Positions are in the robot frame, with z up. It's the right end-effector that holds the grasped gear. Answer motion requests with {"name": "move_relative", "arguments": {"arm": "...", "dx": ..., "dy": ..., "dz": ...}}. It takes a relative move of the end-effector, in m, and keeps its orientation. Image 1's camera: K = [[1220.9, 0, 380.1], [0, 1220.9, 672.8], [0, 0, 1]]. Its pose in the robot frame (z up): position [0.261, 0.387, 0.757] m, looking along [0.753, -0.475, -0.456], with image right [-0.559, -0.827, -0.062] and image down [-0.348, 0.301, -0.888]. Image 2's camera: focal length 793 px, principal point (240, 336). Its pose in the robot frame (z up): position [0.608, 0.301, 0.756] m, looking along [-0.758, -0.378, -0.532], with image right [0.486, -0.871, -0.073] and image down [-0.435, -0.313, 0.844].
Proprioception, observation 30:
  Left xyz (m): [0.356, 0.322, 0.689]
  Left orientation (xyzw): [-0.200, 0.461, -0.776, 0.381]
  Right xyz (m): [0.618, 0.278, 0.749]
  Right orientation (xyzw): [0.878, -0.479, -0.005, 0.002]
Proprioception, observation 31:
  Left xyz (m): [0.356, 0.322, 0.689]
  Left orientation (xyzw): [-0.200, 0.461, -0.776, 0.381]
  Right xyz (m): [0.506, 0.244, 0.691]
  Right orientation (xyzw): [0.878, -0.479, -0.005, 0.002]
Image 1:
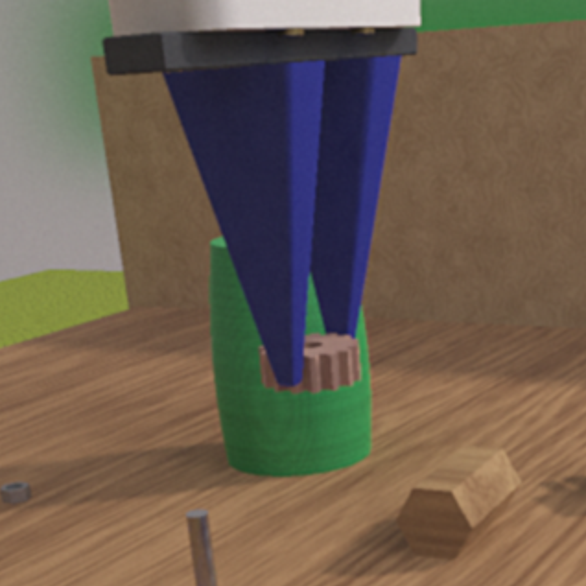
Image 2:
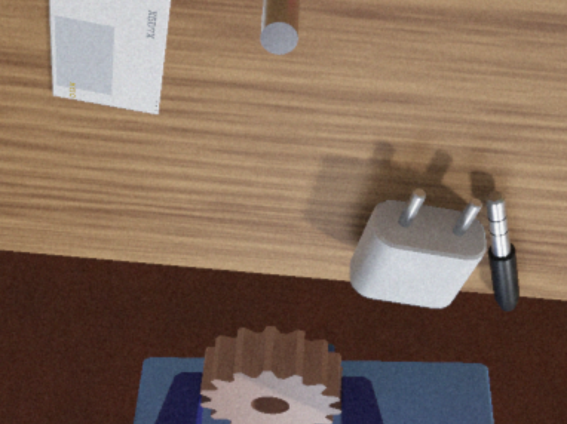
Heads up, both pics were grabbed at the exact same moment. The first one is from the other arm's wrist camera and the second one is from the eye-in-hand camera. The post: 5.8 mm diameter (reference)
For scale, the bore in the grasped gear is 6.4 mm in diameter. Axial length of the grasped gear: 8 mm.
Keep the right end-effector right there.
{"name": "move_relative", "arguments": {"arm": "right", "dx": 0.000, "dy": 0.000, "dz": 0.000}}
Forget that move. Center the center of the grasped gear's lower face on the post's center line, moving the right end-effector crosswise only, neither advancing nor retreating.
{"name": "move_relative", "arguments": {"arm": "right", "dx": 0.031, "dy": 0.020, "dz": 0.000}}
